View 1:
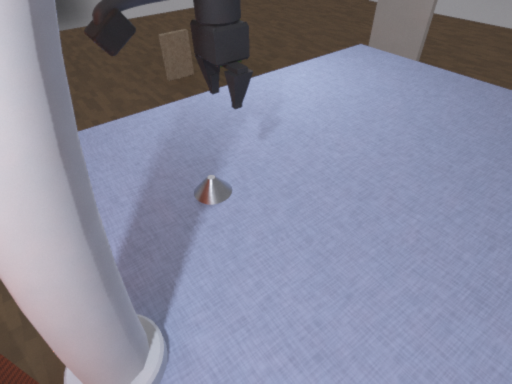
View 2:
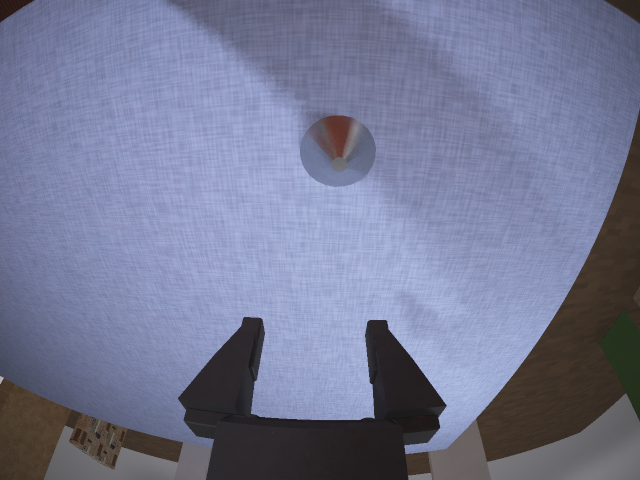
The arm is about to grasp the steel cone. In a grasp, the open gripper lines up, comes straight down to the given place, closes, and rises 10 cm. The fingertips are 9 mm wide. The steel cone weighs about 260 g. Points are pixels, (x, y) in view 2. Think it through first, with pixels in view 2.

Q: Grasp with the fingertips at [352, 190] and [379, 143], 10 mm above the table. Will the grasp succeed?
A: Way in: clear.
The fingers overlap it by 3 mm from their tips.
They meet a corner or a slope.
That's too steep for friction to hold.
Answer: No
